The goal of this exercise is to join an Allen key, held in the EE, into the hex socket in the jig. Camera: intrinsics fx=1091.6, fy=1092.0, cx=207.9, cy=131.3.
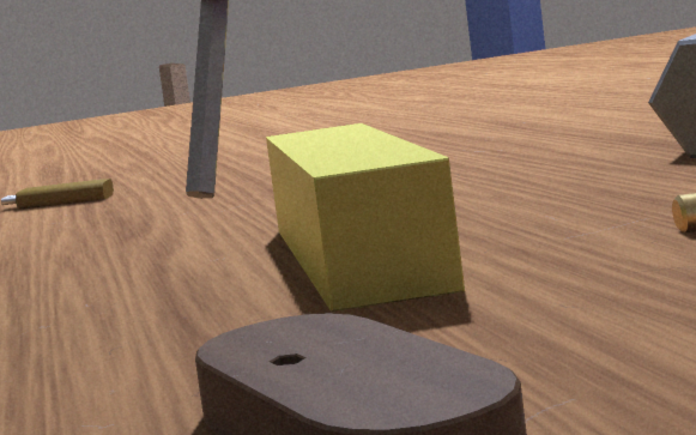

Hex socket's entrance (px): (287, 359)
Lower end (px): (199, 196)
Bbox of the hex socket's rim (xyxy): [271, 354, 303, 364]
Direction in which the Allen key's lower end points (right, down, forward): [-0.07, 0.97, -0.25]
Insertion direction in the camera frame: [0.14, 0.99, 0.09]
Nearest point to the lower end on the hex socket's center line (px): (262, 179)
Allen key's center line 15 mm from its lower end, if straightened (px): (183, 78)
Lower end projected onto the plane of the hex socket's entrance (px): (226, 384)
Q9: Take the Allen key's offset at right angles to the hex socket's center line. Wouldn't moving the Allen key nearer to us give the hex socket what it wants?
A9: No
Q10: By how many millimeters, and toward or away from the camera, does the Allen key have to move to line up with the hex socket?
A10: 7 mm away from the camera.
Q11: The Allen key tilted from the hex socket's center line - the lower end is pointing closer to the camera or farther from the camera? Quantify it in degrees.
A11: 20 deg closer
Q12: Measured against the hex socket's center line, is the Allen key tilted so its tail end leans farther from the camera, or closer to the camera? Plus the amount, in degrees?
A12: 20 deg farther
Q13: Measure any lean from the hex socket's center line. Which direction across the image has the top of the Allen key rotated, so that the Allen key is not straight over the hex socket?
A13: Right
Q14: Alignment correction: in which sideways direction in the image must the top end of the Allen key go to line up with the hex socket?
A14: Left
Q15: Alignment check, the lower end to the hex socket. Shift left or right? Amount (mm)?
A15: 8 mm right
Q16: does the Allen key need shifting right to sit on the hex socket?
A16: yes
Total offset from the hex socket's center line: 11 mm
